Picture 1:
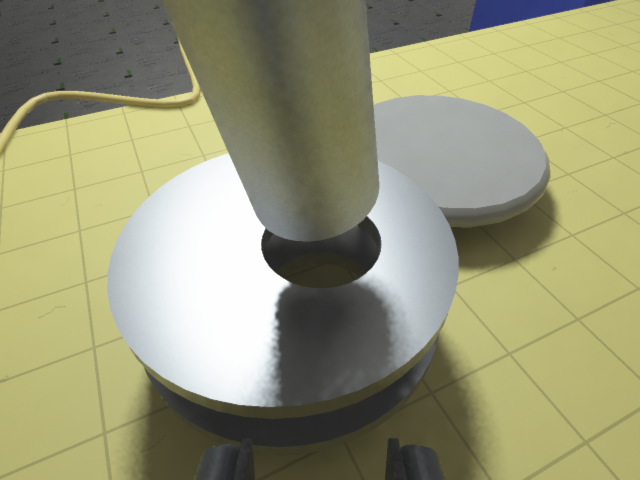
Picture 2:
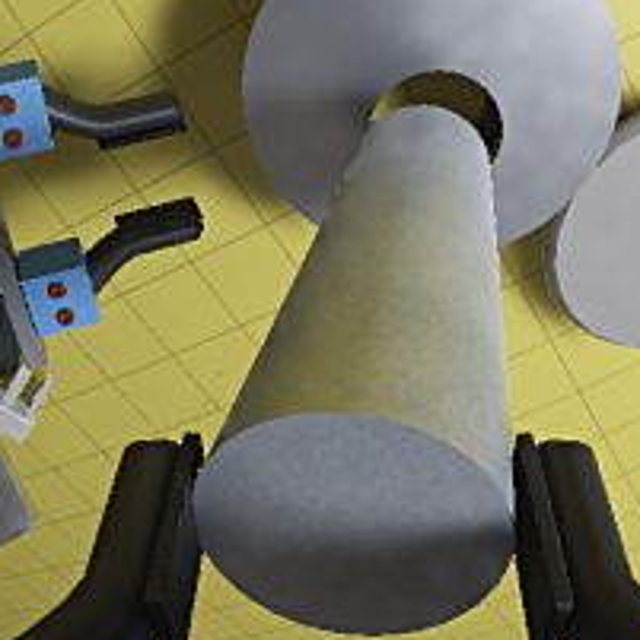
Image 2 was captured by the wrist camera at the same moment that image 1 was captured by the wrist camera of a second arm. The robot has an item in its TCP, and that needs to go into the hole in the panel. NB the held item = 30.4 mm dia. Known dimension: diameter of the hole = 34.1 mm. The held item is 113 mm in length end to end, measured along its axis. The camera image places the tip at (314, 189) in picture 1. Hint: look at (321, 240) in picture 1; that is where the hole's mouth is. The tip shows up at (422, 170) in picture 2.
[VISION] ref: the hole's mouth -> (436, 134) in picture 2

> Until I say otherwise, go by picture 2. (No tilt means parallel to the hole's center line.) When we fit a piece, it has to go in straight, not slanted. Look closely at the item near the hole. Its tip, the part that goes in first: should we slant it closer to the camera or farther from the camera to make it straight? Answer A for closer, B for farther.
A
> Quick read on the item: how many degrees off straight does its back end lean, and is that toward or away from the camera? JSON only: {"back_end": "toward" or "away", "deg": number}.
{"back_end": "toward", "deg": 10}
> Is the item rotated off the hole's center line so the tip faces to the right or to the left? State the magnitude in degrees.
right, 6°
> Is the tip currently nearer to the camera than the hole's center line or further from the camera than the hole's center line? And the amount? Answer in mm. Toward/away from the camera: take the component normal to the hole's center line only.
nearer, 2 mm
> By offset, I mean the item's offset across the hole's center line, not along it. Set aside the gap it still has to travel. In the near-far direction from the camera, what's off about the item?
It's too near the camera.
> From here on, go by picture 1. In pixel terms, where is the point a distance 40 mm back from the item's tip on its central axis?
(273, 22)
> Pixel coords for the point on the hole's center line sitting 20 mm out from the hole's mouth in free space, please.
(320, 184)
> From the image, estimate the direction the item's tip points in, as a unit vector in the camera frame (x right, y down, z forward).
[0.16, 0.59, 0.79]
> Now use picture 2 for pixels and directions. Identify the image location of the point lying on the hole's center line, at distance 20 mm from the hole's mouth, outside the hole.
(444, 168)
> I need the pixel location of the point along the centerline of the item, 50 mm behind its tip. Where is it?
(404, 263)
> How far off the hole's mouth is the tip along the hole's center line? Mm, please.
23 mm
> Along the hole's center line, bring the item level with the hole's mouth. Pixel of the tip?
(415, 130)
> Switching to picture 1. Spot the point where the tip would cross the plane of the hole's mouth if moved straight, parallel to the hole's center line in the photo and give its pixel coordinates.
(316, 254)
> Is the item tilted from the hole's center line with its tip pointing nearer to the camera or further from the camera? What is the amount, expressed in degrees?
further, 7°
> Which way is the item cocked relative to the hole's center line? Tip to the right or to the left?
right
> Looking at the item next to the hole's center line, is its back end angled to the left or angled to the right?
left
